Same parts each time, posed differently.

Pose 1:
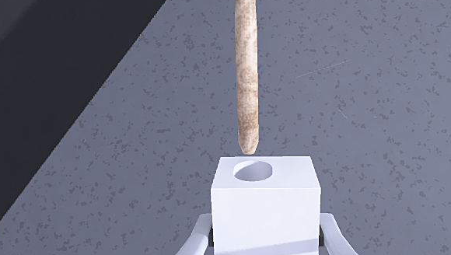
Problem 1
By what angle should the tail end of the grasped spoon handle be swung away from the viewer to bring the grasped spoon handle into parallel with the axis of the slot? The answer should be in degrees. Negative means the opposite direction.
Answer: 0
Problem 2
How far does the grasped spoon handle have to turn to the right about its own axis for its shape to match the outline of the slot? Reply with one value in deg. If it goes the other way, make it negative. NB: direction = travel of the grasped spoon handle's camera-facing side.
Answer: 0
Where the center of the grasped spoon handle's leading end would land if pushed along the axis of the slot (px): (249, 172)
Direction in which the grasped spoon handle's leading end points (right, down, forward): [0.01, 0.96, 0.28]

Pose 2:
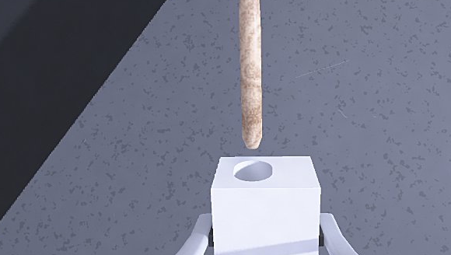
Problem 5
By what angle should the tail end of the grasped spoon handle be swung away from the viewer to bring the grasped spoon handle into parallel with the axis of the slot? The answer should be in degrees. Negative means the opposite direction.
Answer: 0
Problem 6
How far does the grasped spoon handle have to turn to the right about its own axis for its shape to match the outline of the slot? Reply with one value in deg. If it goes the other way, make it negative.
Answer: 0
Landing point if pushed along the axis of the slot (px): (253, 170)
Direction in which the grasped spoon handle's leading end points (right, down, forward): [0.01, 0.96, 0.27]

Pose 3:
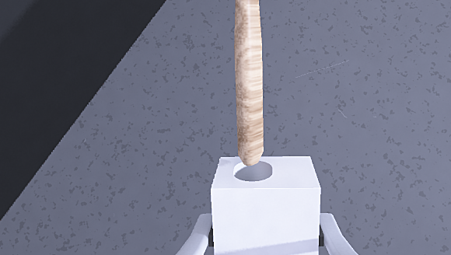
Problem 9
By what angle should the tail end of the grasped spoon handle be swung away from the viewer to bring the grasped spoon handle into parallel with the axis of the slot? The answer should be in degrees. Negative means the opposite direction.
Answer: 0
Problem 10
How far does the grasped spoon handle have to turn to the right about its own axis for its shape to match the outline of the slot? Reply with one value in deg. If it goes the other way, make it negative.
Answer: 41
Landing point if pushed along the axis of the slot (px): (251, 168)
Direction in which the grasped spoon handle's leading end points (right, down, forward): [0.02, 0.96, 0.27]

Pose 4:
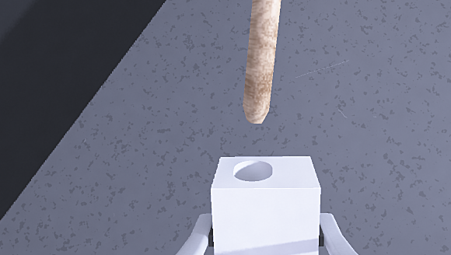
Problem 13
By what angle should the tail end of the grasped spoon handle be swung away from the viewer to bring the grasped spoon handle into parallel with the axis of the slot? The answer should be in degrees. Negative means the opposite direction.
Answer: -4
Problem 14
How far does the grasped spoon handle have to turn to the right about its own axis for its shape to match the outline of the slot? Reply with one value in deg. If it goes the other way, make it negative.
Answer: -18
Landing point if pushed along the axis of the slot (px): (255, 190)
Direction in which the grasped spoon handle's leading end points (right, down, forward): [-0.10, 0.97, 0.21]

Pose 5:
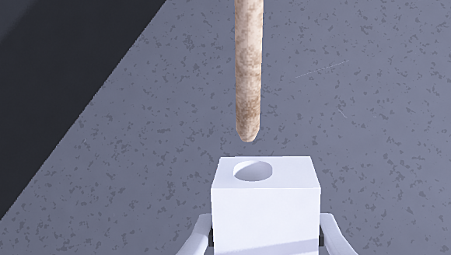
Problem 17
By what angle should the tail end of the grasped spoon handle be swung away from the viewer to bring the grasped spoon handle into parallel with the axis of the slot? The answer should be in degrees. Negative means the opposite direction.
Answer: 15
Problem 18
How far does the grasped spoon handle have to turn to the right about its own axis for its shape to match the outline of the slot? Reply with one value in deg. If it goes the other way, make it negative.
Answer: 0
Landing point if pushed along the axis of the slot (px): (249, 192)
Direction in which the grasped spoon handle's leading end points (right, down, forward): [-0.03, 0.86, 0.51]

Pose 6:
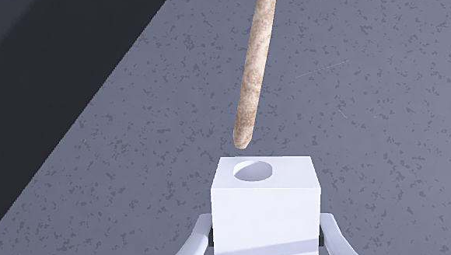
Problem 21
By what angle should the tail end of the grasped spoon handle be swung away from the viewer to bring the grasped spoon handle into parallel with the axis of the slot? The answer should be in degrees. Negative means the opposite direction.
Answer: 3
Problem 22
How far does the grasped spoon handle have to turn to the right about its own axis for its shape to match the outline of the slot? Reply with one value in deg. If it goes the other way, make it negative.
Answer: 0
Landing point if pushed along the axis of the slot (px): (241, 164)
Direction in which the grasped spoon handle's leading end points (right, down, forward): [-0.18, 0.94, 0.30]
